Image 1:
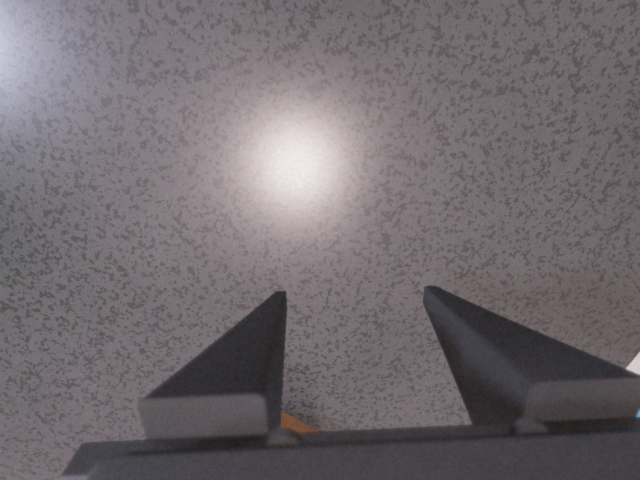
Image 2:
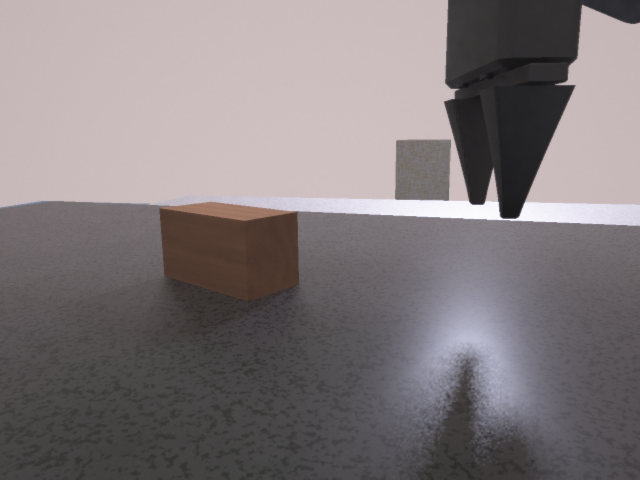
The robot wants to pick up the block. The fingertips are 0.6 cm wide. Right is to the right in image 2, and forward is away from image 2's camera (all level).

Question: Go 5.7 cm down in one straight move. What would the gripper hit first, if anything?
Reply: The table
